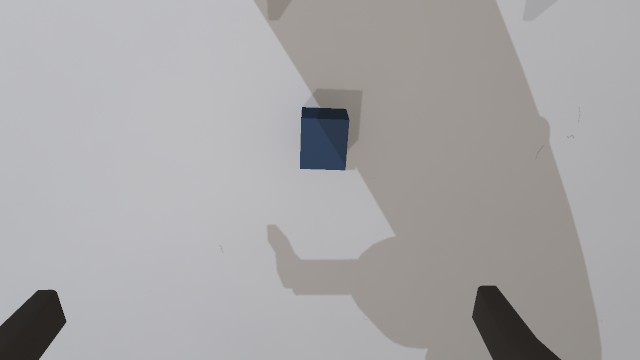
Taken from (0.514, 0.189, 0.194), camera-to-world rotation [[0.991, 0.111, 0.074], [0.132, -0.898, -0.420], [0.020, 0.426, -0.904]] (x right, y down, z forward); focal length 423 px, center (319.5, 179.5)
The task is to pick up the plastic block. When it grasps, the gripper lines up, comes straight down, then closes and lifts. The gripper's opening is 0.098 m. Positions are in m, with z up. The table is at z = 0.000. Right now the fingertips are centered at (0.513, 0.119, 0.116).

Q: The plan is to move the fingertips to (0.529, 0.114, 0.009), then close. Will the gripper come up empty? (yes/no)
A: no

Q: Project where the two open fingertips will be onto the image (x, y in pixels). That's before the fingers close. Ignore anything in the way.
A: (219, 158) and (426, 158)
